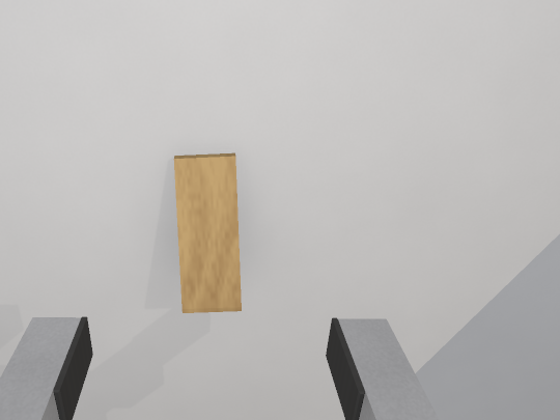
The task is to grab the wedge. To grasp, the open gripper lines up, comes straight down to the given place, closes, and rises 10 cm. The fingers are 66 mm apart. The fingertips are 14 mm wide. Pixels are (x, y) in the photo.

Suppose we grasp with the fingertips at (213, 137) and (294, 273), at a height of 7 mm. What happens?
It slips out of the fingers as they lift.
